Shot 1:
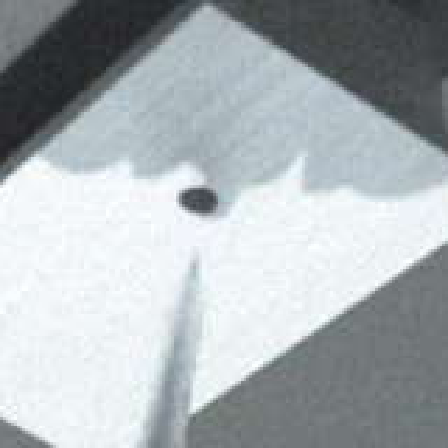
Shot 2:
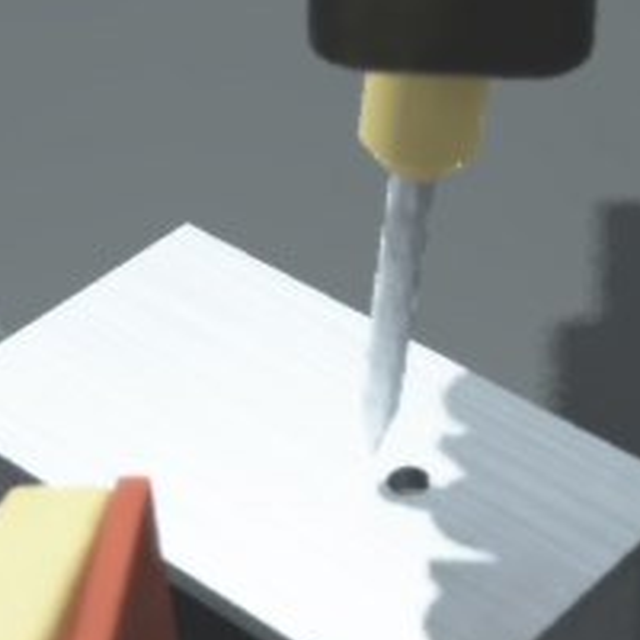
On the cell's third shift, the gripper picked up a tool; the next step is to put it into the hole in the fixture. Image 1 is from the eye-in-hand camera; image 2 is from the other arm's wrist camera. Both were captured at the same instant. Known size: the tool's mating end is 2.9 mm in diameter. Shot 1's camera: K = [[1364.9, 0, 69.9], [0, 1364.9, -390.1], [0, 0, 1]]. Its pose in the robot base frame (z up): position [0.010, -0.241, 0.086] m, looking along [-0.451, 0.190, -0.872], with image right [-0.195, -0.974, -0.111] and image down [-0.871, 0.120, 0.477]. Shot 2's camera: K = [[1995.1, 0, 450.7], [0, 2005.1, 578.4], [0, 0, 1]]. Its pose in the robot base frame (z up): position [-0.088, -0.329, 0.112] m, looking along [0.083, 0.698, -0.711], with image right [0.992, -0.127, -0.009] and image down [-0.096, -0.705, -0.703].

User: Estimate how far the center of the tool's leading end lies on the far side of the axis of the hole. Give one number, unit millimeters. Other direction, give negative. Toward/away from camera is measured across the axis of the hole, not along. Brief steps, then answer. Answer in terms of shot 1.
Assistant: Shot 1: tip at [197, 249], hole at [198, 200]
Shot 2: tip at [371, 455], hole at [408, 480]
Let g be the gap along the axis, d the offset away from shot 1's camera, and s the offset to the right in shot 1
s ≈ 0.0 mm
In shot 1 it looks 3.4 mm out along the axis: 0.79 g + 0.62 d = 3.4
In shot 2 it looks -2.5 mm across the axis (right is positive): -1.0 d - 0.09 s = -2.5
Solving: g = 2.3 mm, d = 2.5 mm
So: 2.5
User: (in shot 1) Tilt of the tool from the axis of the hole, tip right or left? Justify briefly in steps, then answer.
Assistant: Tip at [197, 249]
10 mm back along its center line: [176, 359]
If it were straight, that would be at [192, 376]
The difference has a component of 16.9 px left
At about 14.52 px/mm, that's 16.9 / 14.52 = 1.2 mm
Its rear end leans asin(1.2 / 10) = 7° that way, so its tip points right
So: right
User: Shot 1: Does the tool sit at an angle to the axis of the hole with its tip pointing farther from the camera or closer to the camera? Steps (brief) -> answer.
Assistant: If it were straight, the tool would be seen about 54° from end-on
It's seen about 45° from end-on
Its rear end leans 54 - 45 = 9° closer to the camera, so its tip points farther from the camera
So: farther
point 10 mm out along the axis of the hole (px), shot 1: [193, 322]
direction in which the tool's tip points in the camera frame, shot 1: [0.23, -0.33, 0.91]
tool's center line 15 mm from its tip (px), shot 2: [399, 270]
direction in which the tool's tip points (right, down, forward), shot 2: [-0.15, 0.77, 0.62]
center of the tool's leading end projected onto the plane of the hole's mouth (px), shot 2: [373, 480]
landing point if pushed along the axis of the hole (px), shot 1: [197, 222]
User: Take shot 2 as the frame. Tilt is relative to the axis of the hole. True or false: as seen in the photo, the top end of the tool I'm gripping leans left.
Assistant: False
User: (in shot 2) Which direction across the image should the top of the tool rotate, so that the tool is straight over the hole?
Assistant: Left
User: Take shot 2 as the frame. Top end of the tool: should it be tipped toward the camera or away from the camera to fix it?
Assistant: toward
